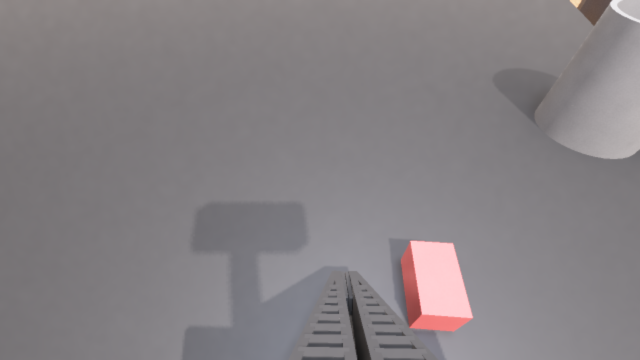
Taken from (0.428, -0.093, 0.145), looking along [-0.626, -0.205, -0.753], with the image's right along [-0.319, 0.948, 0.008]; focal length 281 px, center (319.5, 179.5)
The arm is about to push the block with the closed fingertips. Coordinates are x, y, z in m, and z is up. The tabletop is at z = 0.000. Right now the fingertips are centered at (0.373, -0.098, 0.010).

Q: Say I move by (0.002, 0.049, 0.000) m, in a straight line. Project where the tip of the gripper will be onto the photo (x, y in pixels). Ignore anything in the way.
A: (448, 318)

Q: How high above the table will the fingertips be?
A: 0.010 m

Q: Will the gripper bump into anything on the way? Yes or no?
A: Yes

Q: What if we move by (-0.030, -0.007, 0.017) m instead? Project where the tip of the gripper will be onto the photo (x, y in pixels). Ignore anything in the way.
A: (348, 206)

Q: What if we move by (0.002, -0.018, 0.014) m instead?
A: (306, 258)
